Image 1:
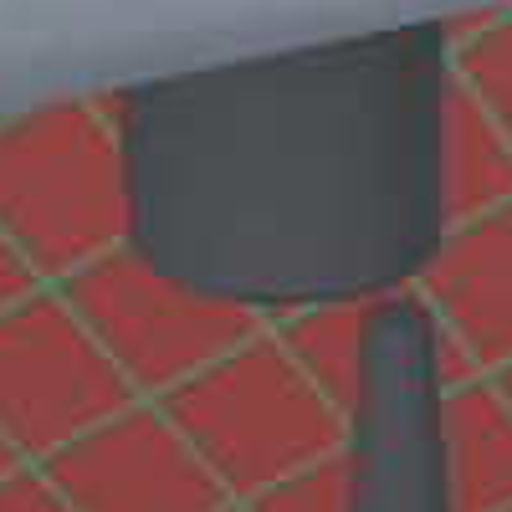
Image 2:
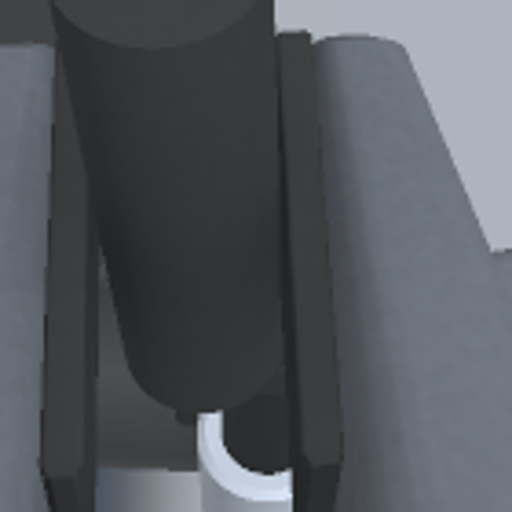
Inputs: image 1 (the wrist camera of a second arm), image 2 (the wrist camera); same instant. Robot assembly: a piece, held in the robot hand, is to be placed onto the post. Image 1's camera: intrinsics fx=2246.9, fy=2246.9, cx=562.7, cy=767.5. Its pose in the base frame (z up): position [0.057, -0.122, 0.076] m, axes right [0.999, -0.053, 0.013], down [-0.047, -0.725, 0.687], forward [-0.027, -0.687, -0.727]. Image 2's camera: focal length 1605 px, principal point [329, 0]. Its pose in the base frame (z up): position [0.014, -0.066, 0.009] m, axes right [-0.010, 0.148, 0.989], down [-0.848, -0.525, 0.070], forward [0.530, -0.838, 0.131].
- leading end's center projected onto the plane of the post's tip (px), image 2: [204, 342]
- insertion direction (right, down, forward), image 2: [-0.04, 0.60, 0.80]
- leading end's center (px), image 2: [204, 340]
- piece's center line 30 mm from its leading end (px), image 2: [169, 46]
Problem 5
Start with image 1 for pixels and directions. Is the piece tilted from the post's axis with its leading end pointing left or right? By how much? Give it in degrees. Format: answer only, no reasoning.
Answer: left, 0.4°
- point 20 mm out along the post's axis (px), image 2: [275, 109]
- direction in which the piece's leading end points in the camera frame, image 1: [-0.04, 0.81, 0.58]
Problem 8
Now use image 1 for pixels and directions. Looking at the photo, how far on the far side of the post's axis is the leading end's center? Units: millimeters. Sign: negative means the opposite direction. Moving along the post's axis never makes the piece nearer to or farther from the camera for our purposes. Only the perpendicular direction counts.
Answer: 4.3
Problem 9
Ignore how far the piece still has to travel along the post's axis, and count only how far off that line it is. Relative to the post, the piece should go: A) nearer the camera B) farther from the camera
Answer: A
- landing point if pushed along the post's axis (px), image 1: [287, 252]
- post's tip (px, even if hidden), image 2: [271, 288]
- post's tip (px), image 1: [396, 312]
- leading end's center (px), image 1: [286, 243]
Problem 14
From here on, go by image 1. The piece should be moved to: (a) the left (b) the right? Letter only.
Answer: b
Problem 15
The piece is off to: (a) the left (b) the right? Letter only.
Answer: a
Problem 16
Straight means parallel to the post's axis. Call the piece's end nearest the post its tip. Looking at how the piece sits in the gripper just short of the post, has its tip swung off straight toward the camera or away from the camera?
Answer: Its tip has swung 1.6° toward the camera.
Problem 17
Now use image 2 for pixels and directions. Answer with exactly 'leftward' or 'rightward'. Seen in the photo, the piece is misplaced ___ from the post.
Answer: leftward
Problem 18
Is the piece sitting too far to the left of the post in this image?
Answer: Yes
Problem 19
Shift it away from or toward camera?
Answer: Away
